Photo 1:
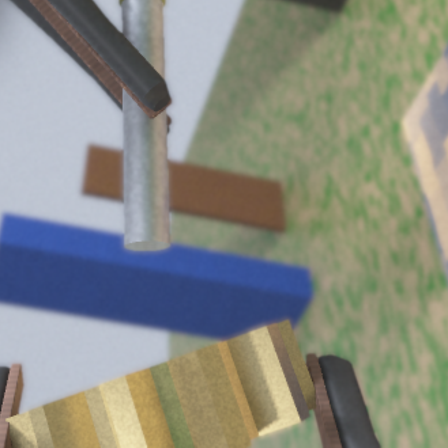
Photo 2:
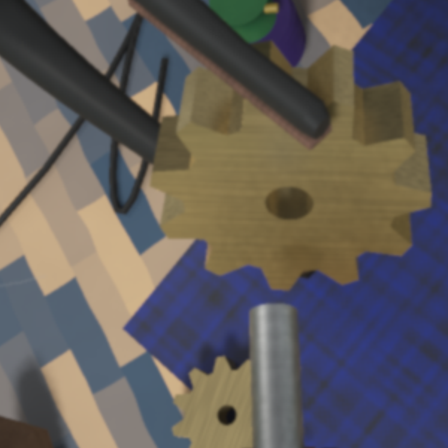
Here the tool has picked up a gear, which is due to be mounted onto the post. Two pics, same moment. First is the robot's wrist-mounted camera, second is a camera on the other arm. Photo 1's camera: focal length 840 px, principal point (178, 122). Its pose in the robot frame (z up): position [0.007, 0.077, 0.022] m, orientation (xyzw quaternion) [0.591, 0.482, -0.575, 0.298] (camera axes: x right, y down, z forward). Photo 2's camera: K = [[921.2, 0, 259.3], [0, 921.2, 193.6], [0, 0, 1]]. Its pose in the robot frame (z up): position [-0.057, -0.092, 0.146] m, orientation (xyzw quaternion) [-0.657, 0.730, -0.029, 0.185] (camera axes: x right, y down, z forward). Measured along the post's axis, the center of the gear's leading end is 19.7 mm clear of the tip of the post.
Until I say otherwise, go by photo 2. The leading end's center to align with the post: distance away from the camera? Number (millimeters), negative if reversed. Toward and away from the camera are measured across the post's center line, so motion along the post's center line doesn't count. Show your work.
Photo 2: leading end at (289, 203), post at (273, 312)
Photo 1: leading end at (149, 368), post at (147, 246)
Let g be the gap along the axis, d the offset away from photo 2's camera, and s the offset to the right in photo 2
s ≈ 3.4 mm
In photo 2 it looks 18.6 mm out along the axis: 0.94 g - 0.34 d = 18.6
In photo 1 it looks 0.0 mm across the axis (right is positive): 1.0 d = 0.0
Solving: g = 19.8 mm, d = 0.0 mm
Answer: 0.0
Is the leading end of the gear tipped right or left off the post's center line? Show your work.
Leading end at (289, 203)
10 mm back along its center line: (291, 163)
If it were straight, that would be at (286, 153)
The difference has a component of 3.9 px right
At about 5.57 px/mm, that's 3.9 / 5.57 = 0.7 mm
Its rear end leans asin(0.7 / 10) = 4° that way, so its leading end points left
Answer: left
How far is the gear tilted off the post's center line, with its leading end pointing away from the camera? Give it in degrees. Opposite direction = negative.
-17
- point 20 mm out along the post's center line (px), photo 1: (149, 368)
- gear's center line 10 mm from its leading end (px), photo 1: (169, 429)
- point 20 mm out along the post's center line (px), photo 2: (269, 202)
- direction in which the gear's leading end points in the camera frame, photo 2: [-0.05, 0.72, -0.69]
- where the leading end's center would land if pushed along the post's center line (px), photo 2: (294, 311)
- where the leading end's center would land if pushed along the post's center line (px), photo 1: (147, 250)
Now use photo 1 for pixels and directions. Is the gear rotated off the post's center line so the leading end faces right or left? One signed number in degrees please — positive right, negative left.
-17
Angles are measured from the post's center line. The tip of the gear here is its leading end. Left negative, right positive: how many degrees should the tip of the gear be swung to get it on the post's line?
17°
